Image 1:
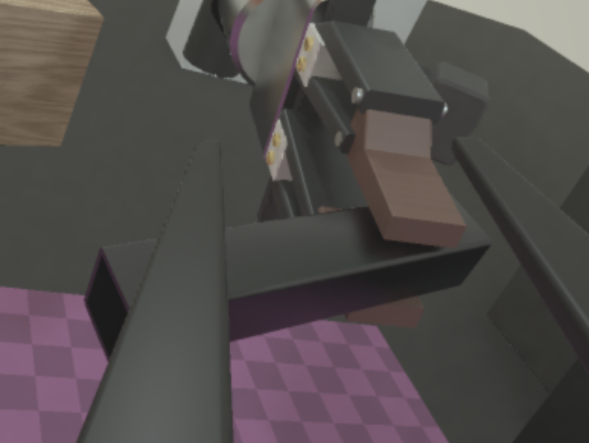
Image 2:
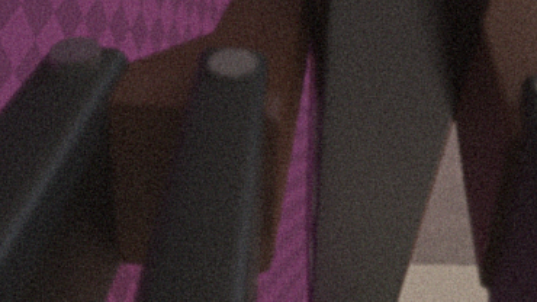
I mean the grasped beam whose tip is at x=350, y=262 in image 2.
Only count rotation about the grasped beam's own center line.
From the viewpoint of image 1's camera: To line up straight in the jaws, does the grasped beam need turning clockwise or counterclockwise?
counterclockwise
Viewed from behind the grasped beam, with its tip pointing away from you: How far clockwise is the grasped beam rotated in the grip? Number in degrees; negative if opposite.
-8
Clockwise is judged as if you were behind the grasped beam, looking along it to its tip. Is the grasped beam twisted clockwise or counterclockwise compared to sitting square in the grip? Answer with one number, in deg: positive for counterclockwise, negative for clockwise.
8
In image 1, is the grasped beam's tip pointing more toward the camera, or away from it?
toward
